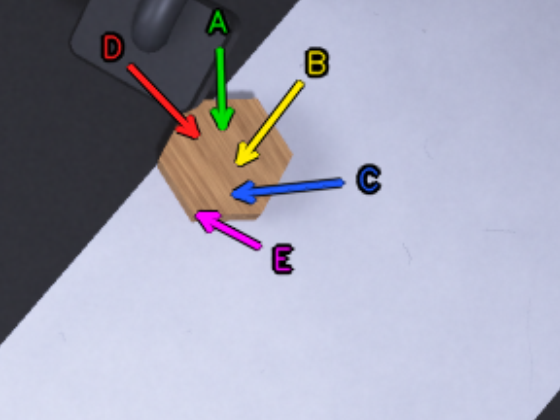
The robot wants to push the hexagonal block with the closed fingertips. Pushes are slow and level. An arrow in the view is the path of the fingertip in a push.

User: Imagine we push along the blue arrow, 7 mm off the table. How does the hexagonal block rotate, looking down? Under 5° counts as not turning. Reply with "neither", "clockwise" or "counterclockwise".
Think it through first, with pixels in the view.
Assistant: The push goes from (340, 182) to (235, 193).
In the view, it goes mostly left.
The center of mass is at (223, 161).
The push's line passes below the center of mass.
Pushing left, below the center of mass, turns it clockwise.
Answer: clockwise
